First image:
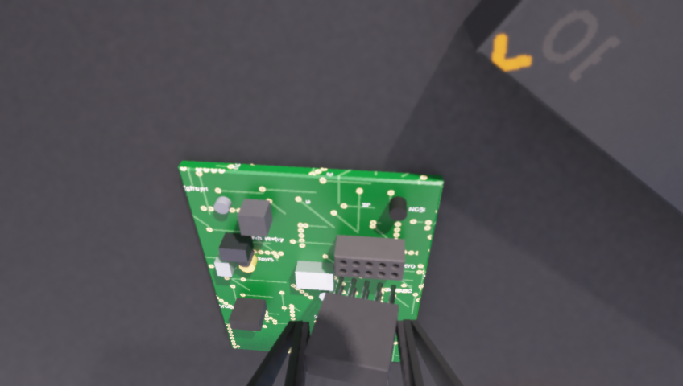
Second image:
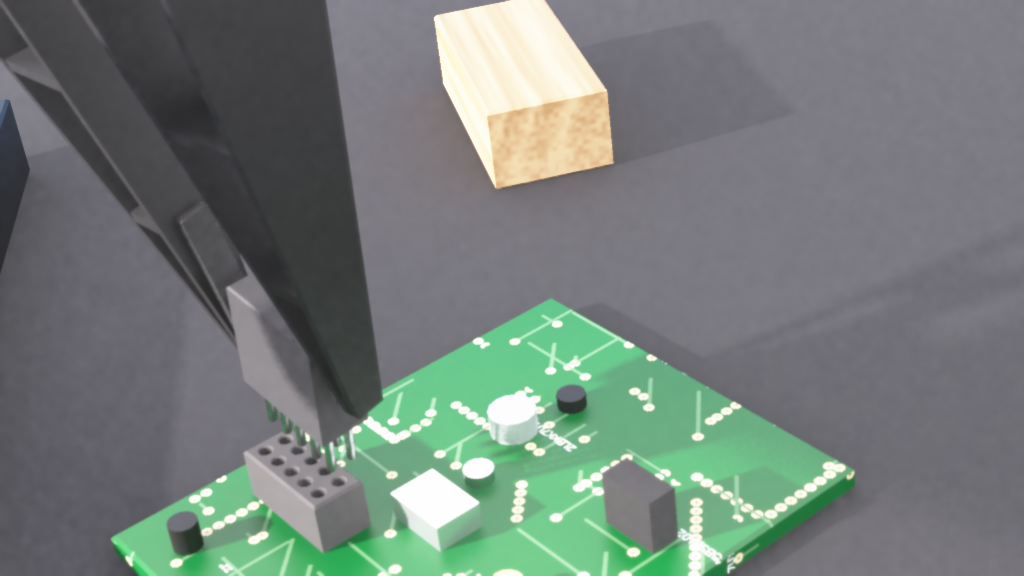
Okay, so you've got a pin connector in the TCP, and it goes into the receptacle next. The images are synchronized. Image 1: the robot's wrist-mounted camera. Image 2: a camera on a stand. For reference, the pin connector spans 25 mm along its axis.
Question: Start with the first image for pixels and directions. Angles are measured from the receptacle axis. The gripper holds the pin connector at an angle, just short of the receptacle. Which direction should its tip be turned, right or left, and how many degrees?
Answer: Left, 8 degrees

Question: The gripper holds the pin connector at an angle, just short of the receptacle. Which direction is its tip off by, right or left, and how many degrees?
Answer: Right, 8 degrees

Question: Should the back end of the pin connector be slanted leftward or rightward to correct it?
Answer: It should be slanted rightward.

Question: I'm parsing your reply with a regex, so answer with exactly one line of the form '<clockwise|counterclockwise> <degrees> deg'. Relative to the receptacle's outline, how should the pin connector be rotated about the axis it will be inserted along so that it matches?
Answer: clockwise 2 deg

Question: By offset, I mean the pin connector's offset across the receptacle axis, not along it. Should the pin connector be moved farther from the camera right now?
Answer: No

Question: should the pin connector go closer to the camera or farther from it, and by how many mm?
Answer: closer to the camera, 2 mm

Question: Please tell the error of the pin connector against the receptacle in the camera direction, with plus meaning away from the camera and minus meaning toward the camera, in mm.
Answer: +2 mm

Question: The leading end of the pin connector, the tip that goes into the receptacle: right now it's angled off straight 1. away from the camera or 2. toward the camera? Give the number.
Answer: 1

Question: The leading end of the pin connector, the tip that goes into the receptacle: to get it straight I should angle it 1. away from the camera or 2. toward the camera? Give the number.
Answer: 2
